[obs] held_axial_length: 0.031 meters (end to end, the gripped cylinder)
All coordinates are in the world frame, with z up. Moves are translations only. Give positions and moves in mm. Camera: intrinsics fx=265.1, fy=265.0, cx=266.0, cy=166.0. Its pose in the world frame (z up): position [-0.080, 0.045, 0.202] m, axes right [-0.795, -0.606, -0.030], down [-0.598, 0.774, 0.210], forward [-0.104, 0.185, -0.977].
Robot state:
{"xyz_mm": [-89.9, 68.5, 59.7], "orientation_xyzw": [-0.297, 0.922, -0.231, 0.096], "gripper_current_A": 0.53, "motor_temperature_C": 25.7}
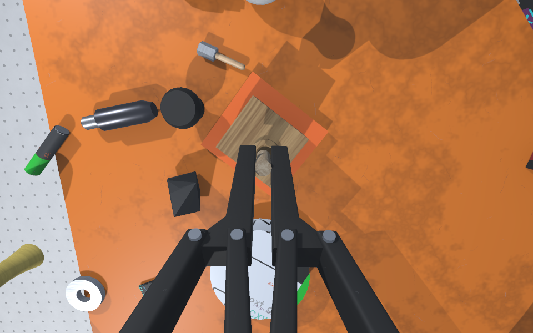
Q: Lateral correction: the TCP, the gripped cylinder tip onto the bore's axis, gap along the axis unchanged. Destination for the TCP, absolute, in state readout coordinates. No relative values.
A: [-90.6, 68.0, 59.7]
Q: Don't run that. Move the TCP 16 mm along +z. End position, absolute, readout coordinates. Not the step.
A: [-89.9, 68.5, 75.7]
